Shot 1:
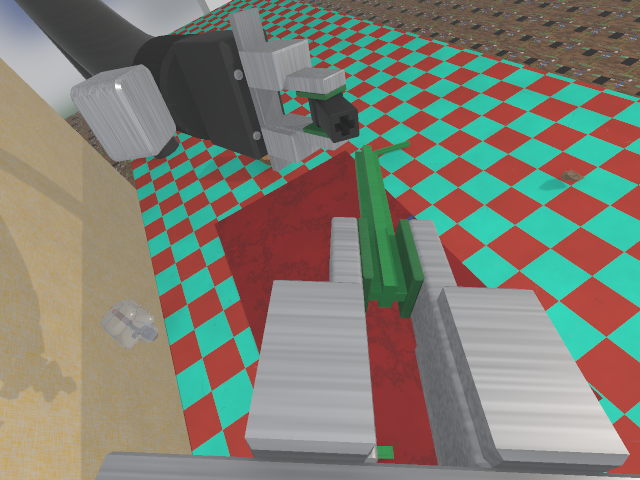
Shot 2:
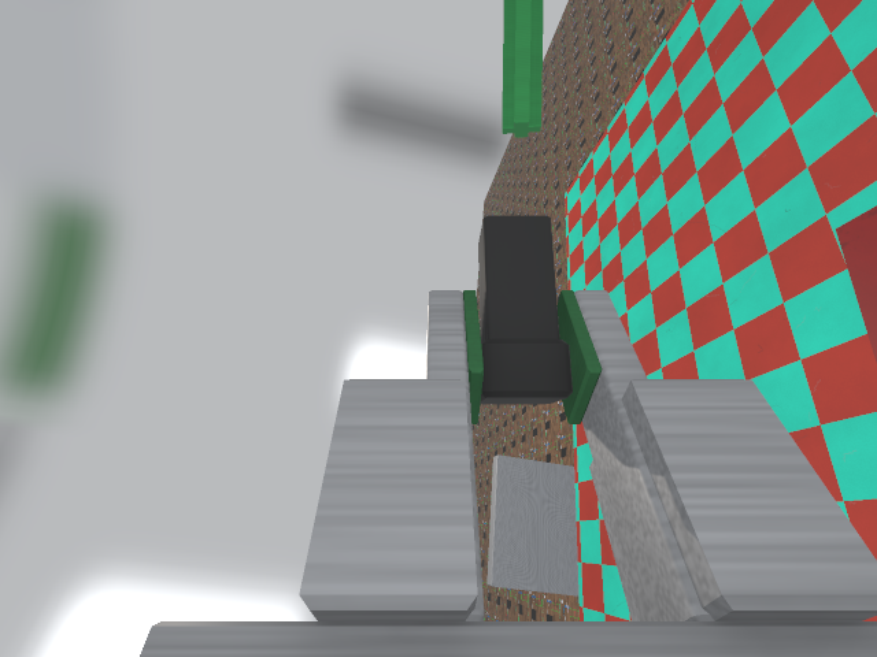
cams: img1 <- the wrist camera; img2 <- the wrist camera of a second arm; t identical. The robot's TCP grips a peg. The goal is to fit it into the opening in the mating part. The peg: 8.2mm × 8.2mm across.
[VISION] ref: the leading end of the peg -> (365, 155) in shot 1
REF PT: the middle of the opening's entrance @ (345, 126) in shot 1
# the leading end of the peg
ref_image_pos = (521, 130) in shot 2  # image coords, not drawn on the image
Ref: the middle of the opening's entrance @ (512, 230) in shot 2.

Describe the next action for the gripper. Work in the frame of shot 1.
Tilt the peg's tail end 17° right and 3° up in the image, pivoting on its tip. Twist it 10° counterclockwise, as seen from its tail end. Move the peg 3 mm up in the image. Then guide it straight in.
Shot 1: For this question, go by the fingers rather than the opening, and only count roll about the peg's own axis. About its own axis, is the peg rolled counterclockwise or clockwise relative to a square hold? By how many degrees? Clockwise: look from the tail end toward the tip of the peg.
0°
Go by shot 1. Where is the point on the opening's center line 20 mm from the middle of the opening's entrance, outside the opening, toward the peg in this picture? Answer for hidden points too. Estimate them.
(361, 143)
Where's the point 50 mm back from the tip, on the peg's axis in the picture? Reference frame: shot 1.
(379, 243)
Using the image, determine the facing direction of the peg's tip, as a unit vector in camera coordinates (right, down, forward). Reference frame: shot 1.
[0.03, -0.67, 0.74]
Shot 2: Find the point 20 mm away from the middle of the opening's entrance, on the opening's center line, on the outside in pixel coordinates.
(508, 146)
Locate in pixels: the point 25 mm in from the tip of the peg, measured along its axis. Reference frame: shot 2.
(523, 11)
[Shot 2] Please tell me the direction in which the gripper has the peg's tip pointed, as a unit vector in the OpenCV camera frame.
[-0.01, 1.00, 0.05]
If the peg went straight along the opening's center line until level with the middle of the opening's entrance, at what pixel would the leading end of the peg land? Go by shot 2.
(527, 230)
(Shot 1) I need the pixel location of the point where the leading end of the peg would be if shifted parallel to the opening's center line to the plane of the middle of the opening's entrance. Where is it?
(345, 133)
